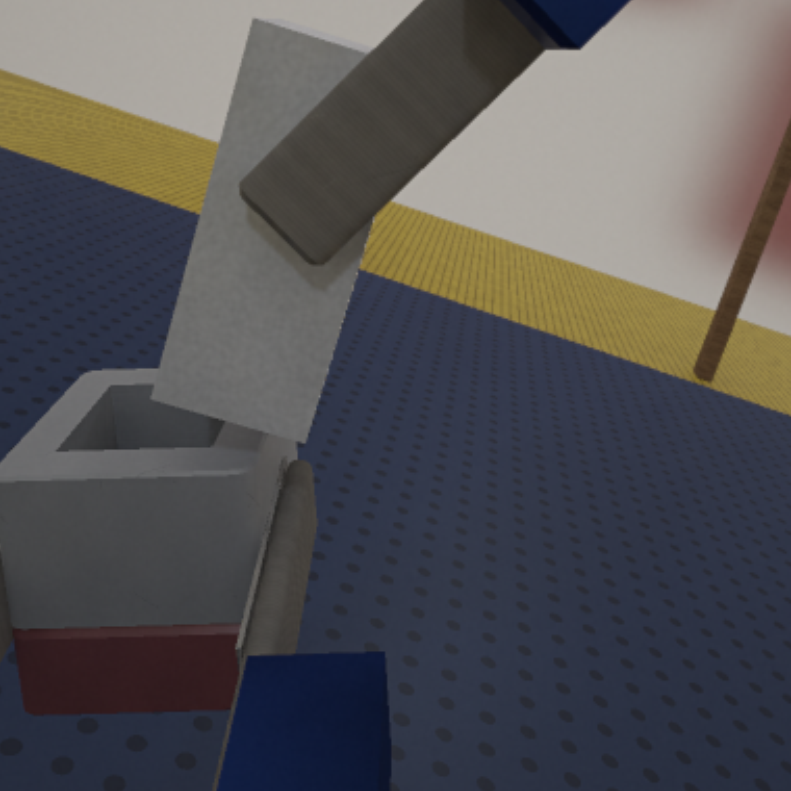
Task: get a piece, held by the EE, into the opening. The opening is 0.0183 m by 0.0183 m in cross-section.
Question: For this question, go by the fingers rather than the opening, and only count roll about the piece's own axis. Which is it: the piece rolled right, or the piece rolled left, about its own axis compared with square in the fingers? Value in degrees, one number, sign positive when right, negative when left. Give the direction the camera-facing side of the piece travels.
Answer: 0
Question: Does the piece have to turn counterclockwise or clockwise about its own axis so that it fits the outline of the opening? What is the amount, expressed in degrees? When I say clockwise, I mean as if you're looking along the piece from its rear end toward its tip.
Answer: 0 deg
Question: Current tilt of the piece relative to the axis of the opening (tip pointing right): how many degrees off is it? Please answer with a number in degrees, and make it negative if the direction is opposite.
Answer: -19
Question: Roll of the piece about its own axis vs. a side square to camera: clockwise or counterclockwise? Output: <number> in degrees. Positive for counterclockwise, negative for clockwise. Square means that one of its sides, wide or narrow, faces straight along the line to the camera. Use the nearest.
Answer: -5
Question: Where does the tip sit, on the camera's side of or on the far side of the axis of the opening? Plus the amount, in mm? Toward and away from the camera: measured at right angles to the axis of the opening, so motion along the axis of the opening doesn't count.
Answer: 10.8 mm to the camera's side
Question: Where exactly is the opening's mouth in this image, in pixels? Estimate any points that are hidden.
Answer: (157, 413)
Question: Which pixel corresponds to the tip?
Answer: (245, 389)
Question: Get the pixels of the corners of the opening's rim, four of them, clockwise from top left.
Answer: (110, 385), (244, 381), (212, 446), (55, 451)
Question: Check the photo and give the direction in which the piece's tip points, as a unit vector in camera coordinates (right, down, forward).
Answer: [-0.30, 0.94, 0.17]
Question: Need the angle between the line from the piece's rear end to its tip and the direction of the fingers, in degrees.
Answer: 29
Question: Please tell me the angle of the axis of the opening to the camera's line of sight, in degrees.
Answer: 66
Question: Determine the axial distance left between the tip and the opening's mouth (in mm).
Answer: 6.2
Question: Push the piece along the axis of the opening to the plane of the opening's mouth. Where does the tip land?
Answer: (248, 438)
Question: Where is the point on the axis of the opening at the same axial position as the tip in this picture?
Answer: (152, 367)
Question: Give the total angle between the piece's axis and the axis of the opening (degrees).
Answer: 19
